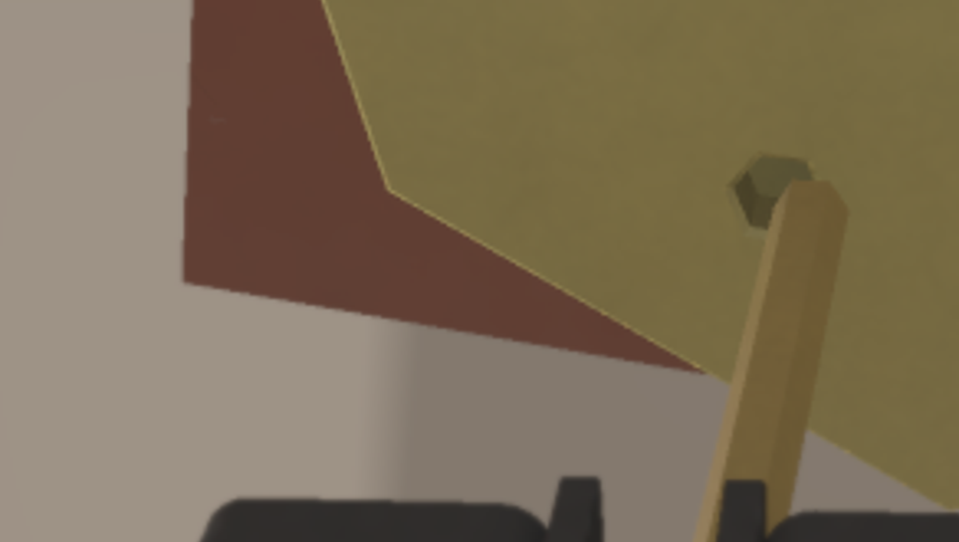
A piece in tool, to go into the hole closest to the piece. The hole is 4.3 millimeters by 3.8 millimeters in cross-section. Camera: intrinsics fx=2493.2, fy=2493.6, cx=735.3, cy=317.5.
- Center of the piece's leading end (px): [812, 206]
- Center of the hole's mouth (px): [777, 198]
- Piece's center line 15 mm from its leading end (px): [769, 399]
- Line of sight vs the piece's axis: 33°
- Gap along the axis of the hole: 3.4 mm
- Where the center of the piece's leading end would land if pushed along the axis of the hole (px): [818, 176]
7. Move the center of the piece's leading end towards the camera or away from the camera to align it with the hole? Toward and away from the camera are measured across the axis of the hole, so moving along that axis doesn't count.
Away
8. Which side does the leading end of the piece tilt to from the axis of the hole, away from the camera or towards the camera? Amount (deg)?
Towards, 8°
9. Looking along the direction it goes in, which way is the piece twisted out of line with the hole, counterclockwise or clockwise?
It's twisted 9° counterclockwise out of line.
